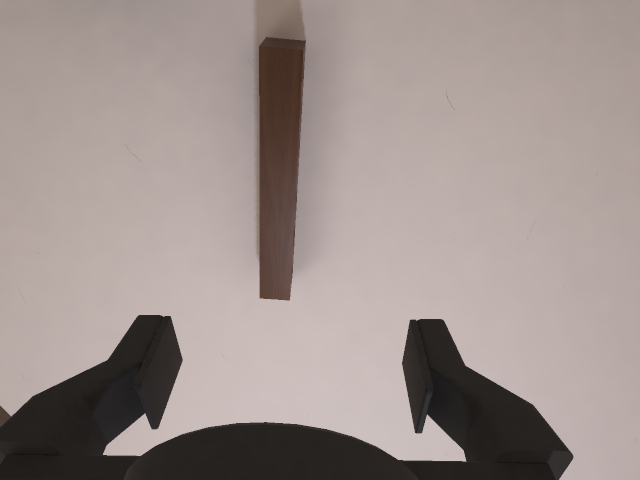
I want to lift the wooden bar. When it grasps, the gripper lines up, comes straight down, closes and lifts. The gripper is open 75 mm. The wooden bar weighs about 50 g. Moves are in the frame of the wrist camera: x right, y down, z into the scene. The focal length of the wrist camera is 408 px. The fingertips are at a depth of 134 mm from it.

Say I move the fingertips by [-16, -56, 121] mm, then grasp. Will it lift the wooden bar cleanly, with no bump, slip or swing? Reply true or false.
true
